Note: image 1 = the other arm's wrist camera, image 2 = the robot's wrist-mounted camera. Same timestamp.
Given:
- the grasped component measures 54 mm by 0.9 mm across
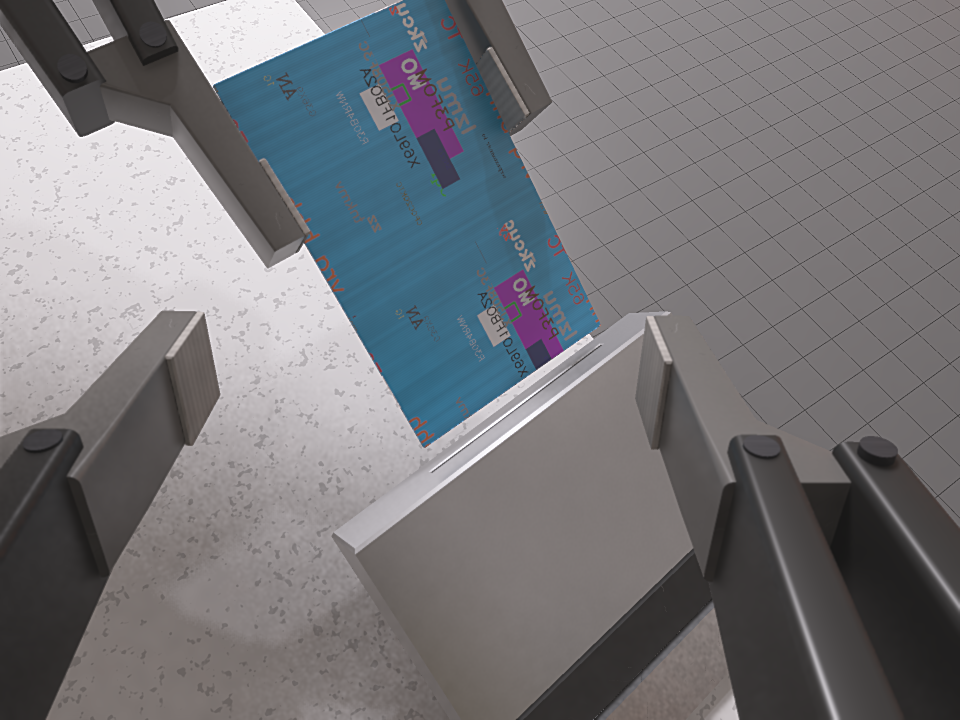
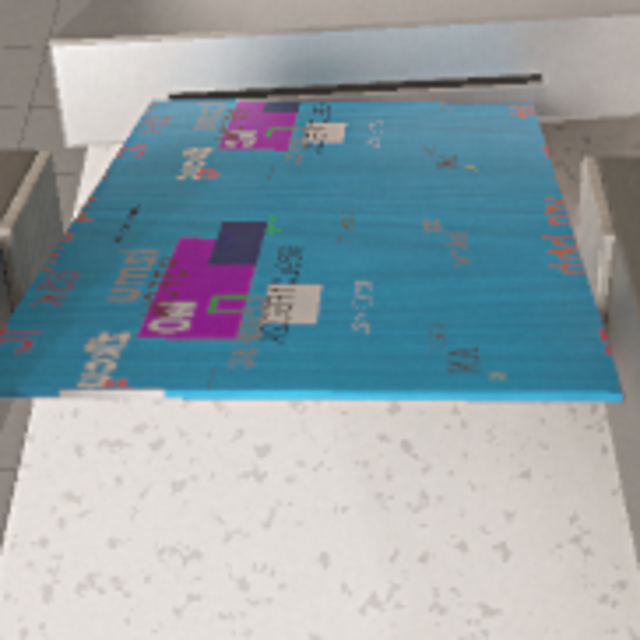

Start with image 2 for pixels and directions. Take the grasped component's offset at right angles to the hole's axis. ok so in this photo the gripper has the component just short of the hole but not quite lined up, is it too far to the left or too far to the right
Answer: too far to the left
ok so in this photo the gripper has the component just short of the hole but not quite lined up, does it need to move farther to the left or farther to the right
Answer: farther to the right
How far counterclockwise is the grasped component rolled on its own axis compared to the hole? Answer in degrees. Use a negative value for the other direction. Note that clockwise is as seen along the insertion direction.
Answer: -4
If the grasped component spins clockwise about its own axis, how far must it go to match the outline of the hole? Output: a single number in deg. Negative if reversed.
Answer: -4
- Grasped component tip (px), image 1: (516, 383)
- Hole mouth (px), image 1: (521, 404)
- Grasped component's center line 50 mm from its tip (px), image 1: (414, 191)
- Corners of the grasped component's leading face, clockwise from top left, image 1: (428, 444), (595, 328), (597, 328), (429, 445)
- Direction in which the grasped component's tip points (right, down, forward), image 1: [0.46, 0.85, 0.27]
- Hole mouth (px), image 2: (356, 89)
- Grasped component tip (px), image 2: (342, 104)
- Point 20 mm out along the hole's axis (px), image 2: (350, 129)
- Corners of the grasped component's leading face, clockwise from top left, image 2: (161, 99), (523, 103), (522, 109), (162, 106)
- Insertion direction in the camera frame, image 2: [-0.01, -0.37, 0.93]
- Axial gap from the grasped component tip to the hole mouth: 4.5 mm
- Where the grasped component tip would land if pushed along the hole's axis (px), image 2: (344, 96)
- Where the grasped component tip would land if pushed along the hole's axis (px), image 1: (524, 399)
